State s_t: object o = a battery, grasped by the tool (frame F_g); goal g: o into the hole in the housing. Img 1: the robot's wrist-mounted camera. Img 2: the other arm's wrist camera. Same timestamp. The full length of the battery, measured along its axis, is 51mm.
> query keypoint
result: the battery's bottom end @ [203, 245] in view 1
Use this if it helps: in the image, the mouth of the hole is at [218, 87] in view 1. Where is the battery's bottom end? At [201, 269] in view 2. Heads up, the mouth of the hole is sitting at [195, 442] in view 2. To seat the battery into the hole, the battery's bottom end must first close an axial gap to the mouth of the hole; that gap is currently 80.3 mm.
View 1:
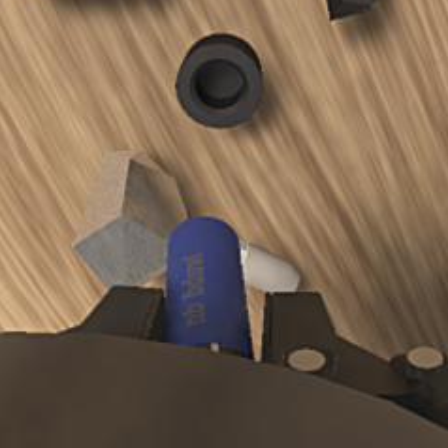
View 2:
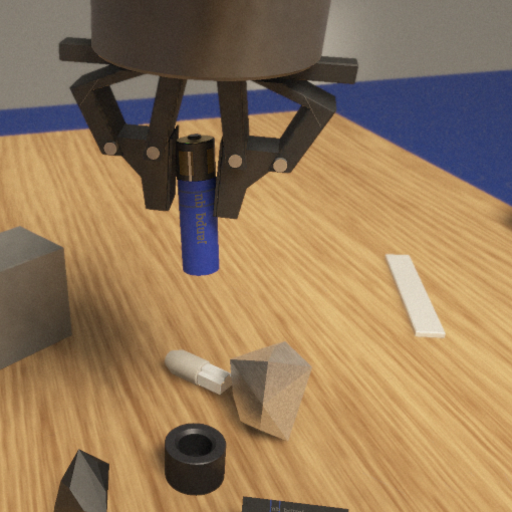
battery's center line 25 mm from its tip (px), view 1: [207, 328]
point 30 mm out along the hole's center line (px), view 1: [213, 118]
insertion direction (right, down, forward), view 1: [-0.07, -0.28, 0.96]
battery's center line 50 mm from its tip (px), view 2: [194, 138]
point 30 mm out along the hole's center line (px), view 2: [196, 388]
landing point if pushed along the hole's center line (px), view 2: [196, 427]
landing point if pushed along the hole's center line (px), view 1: [221, 118]
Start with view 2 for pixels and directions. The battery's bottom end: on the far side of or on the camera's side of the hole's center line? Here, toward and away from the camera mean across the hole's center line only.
far side
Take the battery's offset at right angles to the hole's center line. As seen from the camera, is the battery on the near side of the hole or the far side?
far
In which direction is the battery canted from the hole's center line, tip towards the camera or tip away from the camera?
towards
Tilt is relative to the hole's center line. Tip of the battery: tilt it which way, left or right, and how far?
4° to the left
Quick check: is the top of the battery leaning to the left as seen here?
Yes.
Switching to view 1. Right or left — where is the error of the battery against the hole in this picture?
Right
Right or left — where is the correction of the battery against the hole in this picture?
Left
